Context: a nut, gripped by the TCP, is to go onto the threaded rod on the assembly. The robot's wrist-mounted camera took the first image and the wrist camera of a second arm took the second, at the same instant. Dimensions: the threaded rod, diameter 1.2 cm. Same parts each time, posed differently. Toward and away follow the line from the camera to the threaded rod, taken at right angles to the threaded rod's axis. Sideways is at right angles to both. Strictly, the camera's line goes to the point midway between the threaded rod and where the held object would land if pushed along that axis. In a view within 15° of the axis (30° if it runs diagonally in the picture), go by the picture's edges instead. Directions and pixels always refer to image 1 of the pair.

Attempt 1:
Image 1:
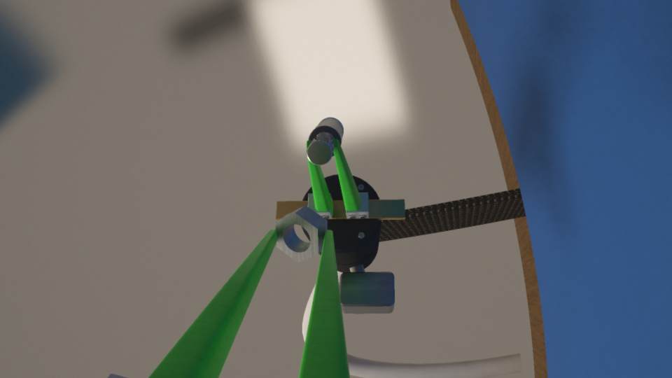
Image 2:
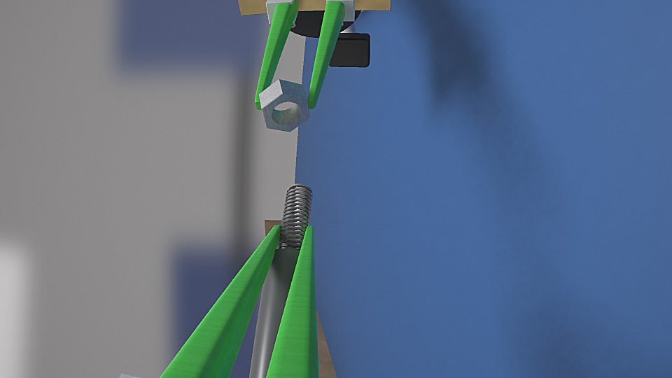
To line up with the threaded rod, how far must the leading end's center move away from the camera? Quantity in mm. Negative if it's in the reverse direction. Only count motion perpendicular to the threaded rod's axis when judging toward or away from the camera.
-29.5
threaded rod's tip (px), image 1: (319, 153)
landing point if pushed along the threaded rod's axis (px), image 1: (311, 215)
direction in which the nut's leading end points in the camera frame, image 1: [0.35, -0.27, 0.90]

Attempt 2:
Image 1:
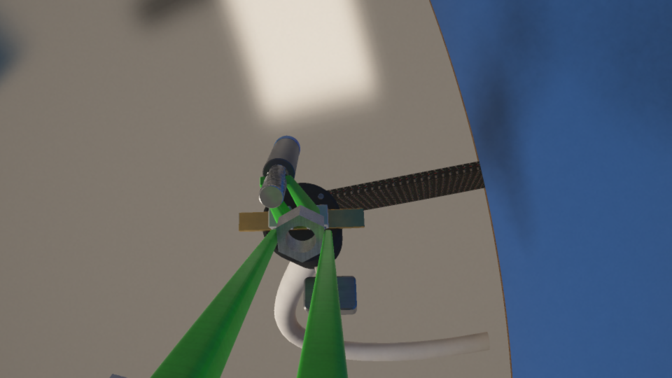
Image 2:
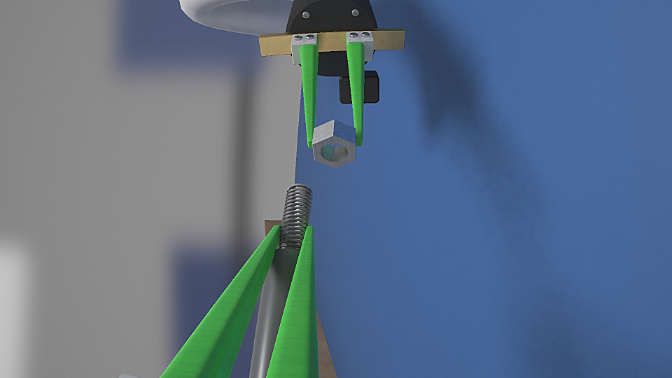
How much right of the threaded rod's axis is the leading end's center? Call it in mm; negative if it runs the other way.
16.2
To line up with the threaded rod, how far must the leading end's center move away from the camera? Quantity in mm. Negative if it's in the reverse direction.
-4.7
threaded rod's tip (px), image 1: (271, 197)
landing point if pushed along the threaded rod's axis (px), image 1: (303, 213)
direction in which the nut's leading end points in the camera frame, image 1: [-0.03, -0.36, 0.93]

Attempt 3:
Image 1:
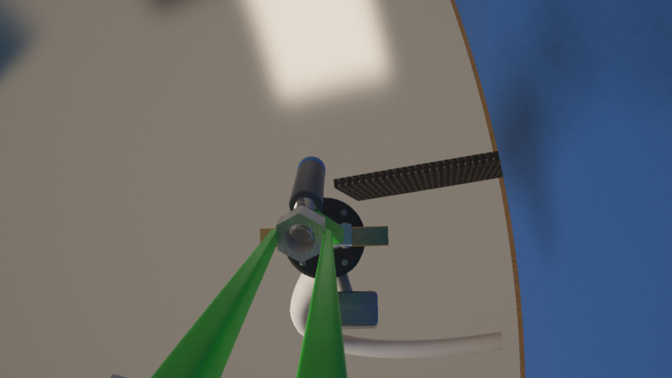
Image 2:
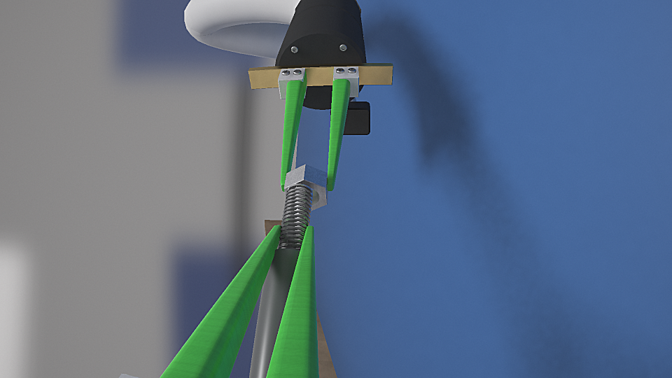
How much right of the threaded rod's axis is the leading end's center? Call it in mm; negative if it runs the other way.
0.5
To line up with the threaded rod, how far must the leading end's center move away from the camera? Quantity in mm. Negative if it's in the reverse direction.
6.7
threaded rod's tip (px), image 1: (300, 240)
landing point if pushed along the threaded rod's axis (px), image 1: (303, 227)
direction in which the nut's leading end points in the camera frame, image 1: [0.04, -0.28, 0.96]

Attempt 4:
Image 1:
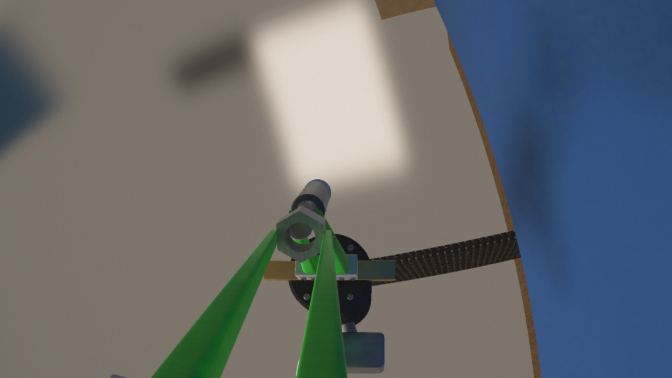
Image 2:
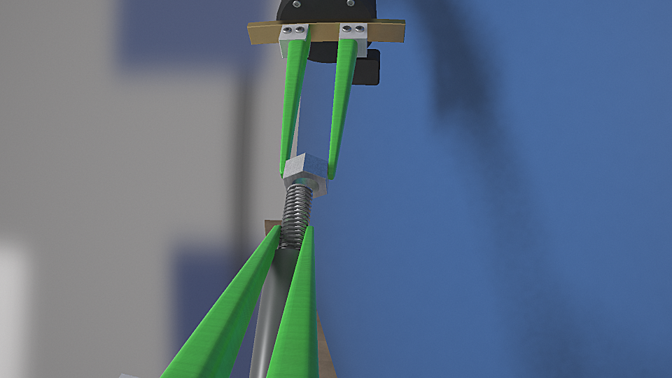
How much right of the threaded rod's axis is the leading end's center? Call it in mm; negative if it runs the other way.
2.2
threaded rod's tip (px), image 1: (298, 227)
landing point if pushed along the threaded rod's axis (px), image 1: (303, 229)
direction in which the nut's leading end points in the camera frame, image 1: [0.04, -0.16, 0.99]

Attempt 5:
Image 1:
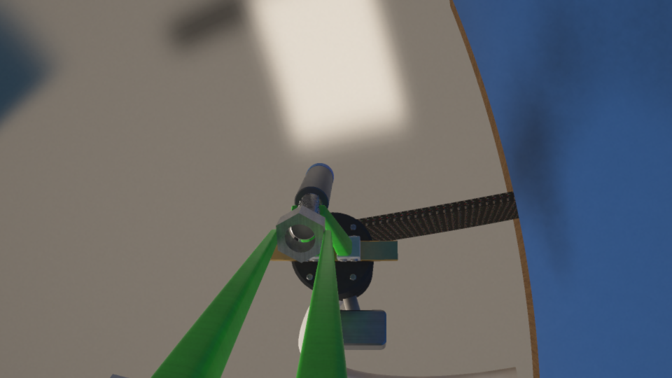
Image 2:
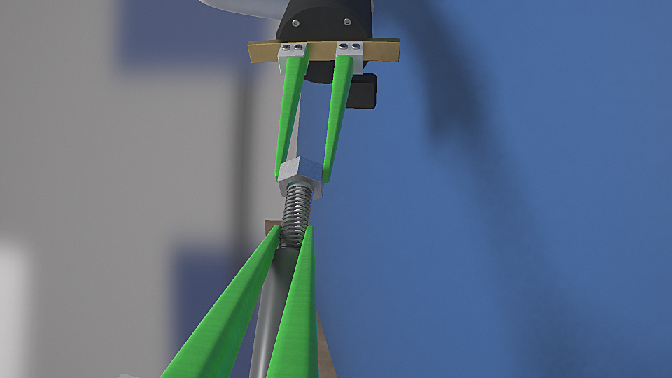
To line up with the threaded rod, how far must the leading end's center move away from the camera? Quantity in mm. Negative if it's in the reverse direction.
-0.2
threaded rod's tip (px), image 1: (303, 228)
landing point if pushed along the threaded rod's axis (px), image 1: (303, 228)
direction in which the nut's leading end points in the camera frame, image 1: [0.04, -0.28, 0.96]

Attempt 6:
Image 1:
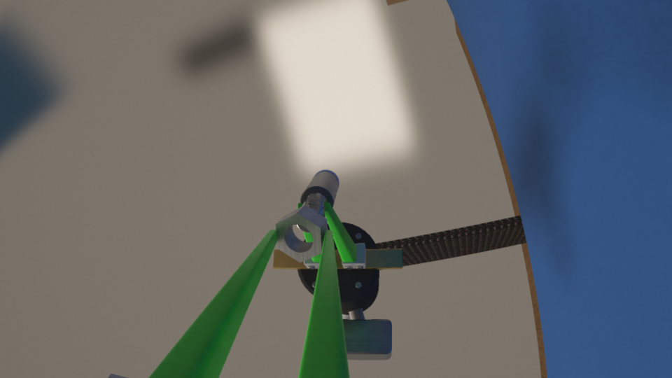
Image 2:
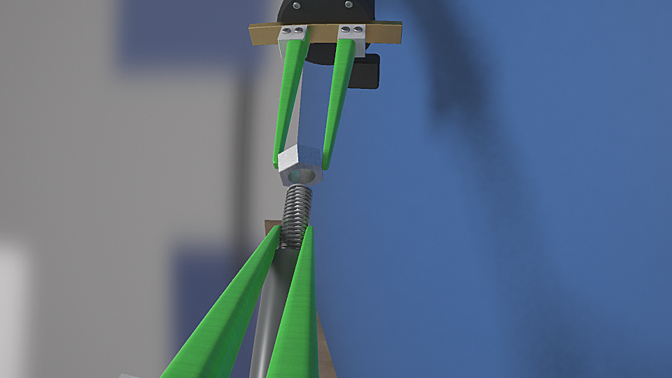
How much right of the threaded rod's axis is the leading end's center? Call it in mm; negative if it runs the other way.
0.6
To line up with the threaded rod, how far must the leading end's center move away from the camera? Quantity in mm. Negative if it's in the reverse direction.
-1.4
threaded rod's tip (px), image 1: (308, 220)
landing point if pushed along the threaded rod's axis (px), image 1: (308, 224)
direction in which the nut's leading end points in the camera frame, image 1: [0.24, -0.29, 0.93]
